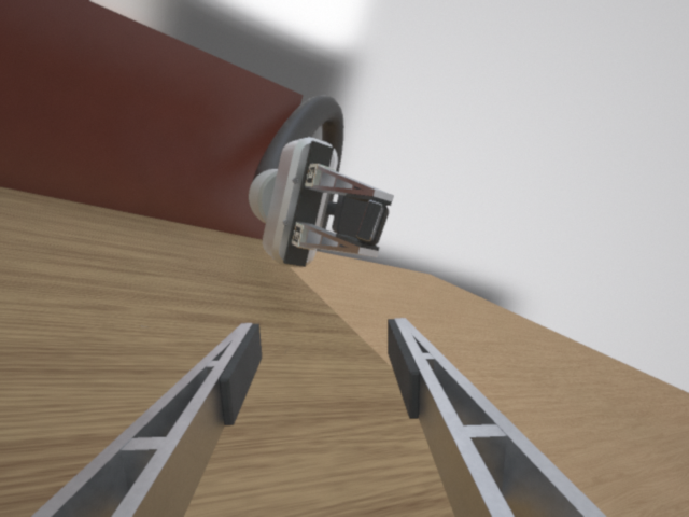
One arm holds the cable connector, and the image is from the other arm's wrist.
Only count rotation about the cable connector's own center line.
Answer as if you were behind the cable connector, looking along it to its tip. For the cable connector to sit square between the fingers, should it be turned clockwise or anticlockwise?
Clockwise
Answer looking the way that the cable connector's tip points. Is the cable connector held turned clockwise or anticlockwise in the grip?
Anticlockwise
